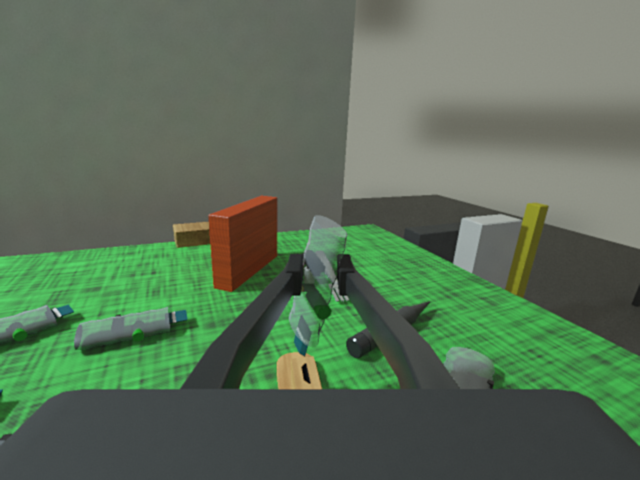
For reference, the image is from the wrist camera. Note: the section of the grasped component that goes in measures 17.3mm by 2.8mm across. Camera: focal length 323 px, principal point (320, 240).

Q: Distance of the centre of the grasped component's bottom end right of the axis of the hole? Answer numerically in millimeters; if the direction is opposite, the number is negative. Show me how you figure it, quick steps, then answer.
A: Bottom at (298, 347), hole at (305, 373)
Gap along the axis ≈ 18.1 mm
Pushed straight in, it lands at (297, 371)
Its miss has a component of 7.8 px left
Scale that way ≈ 1.6 px/mm
Offset = 7.8 / 1.6 = 4.9 mm
Answer: -4.9
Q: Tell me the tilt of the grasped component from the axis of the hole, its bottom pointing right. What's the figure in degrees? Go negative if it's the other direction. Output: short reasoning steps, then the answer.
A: Bottom at (298, 347)
50 mm back along its center line: (317, 275)
If it were straight, that would be at (300, 272)
The difference has a component of 16.8 px right
At about 1.8 px/mm, that's 16.8 / 1.8 = 9.3 mm
Its upper end leans asin(9.3 / 50) = 11° that way, so its bottom points left
Answer: -11
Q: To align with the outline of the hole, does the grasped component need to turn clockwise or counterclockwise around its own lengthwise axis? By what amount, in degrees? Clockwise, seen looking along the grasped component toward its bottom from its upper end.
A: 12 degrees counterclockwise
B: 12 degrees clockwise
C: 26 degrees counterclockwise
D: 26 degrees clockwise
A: B
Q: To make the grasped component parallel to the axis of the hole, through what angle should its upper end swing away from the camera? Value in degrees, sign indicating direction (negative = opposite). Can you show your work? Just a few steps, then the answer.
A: If it were straight, the grasped component would be seen about 53° from end-on
It's seen about 51° from end-on
Its upper end leans 53 - 51 = 2° toward the camera, so its bottom points away from the camera
Answer: 2
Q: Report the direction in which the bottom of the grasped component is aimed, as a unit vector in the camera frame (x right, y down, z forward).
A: [-0.23, 0.91, 0.34]
